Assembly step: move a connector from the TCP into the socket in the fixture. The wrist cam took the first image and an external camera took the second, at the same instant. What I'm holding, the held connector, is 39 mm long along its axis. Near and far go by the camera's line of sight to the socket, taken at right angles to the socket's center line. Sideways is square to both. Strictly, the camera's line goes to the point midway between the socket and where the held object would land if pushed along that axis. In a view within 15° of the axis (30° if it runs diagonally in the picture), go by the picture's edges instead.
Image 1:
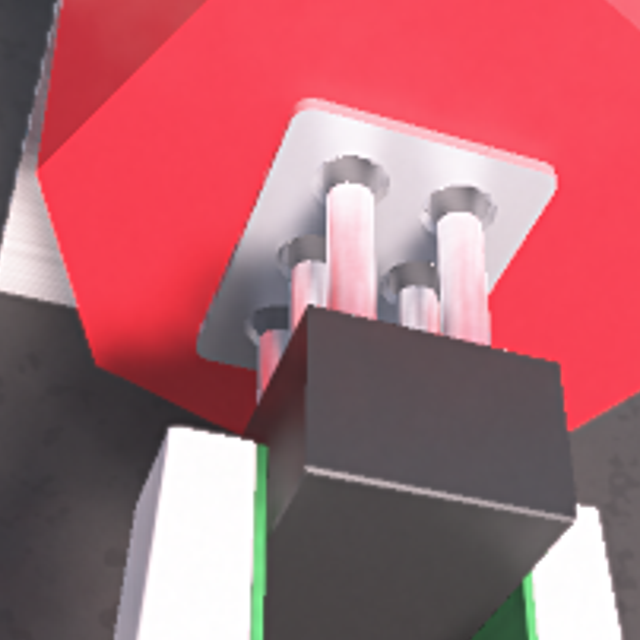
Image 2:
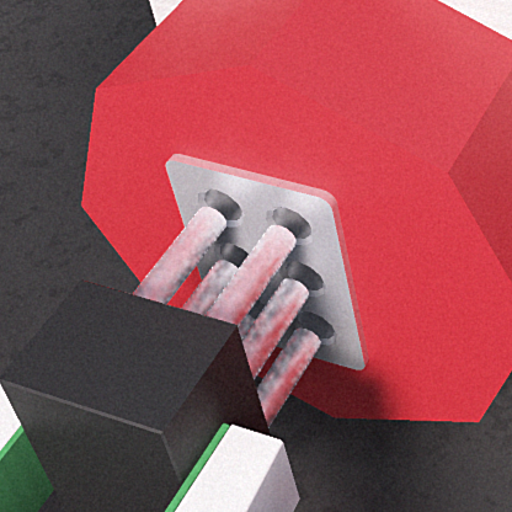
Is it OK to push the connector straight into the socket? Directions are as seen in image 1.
Yes. It's lined up and straight, so push it straight in.
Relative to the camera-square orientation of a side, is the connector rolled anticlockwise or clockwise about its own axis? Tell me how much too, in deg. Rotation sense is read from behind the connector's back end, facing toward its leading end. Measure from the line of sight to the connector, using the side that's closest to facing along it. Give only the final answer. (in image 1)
21 degrees clockwise
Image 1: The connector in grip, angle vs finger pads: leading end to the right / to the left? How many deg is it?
0 degrees
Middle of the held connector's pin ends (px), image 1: x=365, y=287
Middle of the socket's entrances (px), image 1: x=365, y=273
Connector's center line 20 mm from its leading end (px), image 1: x=367, y=436
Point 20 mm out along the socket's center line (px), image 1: x=368, y=419
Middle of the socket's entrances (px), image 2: x=269, y=269
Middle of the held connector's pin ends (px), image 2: x=261, y=279
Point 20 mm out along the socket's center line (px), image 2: x=199, y=368
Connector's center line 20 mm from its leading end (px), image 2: x=191, y=379
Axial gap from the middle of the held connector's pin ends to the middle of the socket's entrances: 2.2 mm
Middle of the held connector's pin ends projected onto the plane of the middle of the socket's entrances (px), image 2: x=268, y=269
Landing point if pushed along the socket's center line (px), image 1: x=364, y=273
